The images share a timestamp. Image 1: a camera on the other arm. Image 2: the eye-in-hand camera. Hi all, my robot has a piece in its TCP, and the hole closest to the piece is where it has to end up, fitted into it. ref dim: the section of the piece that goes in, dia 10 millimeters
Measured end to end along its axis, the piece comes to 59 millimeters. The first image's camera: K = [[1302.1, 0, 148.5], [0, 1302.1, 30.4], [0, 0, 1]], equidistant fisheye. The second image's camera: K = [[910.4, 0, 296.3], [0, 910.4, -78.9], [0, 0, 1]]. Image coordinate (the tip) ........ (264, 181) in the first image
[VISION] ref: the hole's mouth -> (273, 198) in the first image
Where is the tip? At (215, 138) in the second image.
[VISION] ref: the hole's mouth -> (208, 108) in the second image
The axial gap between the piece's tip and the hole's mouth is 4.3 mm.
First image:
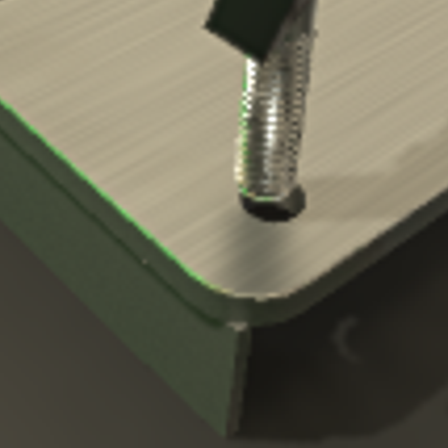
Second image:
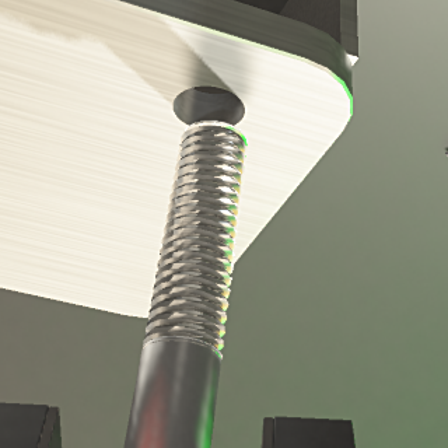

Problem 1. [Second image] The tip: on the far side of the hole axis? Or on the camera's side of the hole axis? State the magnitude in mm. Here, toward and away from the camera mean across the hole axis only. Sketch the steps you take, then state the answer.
The second image: tip at (215, 138), hole at (208, 108)
The first image: tip at (264, 181), hole at (273, 198)
Let g be the gap along the axis, d the offset away from the second image's camera, and s the offset to the right in the second image
s ≈ 1.4 mm
In the second image it looks 4.1 mm out along the axis: 0.8 g + 0.59 d = 4.1
In the first image it looks -1.6 mm across the axis (right is positive): -0.91 d - 0.41 s = -1.6
Solving: g = 4.3 mm, d = 1.1 mm
Answer: Far side, 1.1 mm

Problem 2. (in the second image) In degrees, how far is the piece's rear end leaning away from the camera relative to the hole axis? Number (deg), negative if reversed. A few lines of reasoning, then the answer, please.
If it were straight, the piece would be seen about 55° from end-on
It's seen about 57° from end-on
Its rear end leans 57 - 55 = 2° away from the camera, so its tip points towards the camera
Answer: 2

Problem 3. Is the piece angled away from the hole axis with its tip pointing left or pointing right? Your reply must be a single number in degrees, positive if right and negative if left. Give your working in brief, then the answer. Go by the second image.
Tip at (215, 138)
30 mm back along its center line: (182, 348)
If it were straight, that would be at (192, 347)
The difference has a component of 9.5 px left
At about 8.26 px/mm, that's 9.5 / 8.26 = 1.2 mm
Its rear end leans asin(1.2 / 30) = 2° that way, so its tip points right
Answer: 2

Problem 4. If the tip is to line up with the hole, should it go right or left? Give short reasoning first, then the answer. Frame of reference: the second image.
Tip at (215, 138), hole at (208, 108)
Gap along the axis ≈ 4.3 mm
Pushed straight in, it lands at (217, 114)
Its miss has a component of 9.5 px right
Scale that way ≈ 6.73 px/mm
Offset = 9.5 / 6.73 = 1.4 mm
Answer: Left
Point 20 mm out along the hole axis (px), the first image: (285, 104)
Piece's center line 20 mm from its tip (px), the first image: (276, 81)
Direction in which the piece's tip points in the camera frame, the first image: [-0.03, 0.81, 0.58]
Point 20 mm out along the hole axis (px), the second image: (194, 232)
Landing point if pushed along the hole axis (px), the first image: (262, 200)
